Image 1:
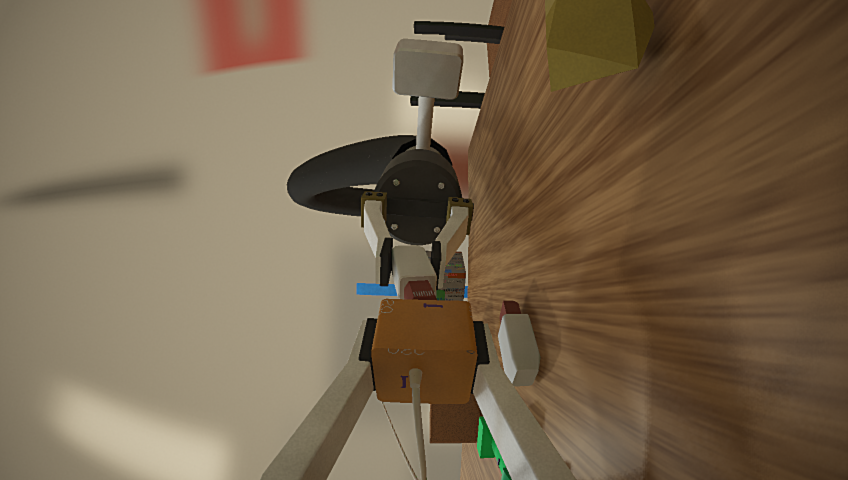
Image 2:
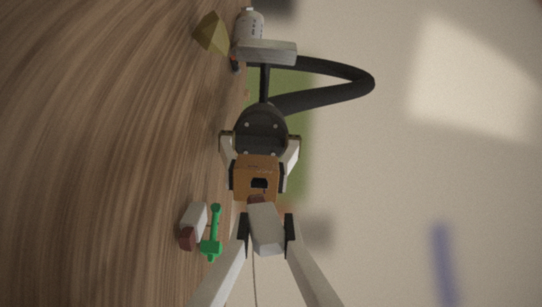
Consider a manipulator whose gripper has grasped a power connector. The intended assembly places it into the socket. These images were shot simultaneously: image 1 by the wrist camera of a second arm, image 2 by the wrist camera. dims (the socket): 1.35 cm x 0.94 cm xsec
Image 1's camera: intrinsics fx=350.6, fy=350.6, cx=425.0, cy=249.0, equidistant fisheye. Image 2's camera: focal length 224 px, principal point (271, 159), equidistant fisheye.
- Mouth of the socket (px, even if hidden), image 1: (418, 321)
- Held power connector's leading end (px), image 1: (423, 304)
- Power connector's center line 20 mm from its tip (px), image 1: (415, 280)
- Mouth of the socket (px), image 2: (259, 183)
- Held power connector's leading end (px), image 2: (255, 199)
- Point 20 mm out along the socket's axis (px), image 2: (258, 197)
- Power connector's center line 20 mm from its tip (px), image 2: (261, 217)
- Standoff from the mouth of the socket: 16.0 mm
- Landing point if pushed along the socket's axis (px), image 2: (256, 187)
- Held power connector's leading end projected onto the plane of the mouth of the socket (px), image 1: (422, 329)

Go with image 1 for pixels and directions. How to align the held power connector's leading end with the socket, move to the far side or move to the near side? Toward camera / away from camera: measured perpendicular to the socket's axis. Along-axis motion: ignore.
Near side

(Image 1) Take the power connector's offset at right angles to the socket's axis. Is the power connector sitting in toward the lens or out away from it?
out

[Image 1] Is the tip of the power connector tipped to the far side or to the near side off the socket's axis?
Near side

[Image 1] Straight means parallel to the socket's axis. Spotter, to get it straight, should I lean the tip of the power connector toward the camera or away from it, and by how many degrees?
Away from the camera, 2°

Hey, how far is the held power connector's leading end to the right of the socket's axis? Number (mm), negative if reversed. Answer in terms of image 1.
1.9

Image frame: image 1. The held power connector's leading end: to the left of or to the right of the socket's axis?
Right

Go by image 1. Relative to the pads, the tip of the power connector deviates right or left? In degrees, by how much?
Right, 13°

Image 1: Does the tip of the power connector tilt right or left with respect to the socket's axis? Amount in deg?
Right, 13°

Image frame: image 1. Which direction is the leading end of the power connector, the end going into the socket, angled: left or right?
right
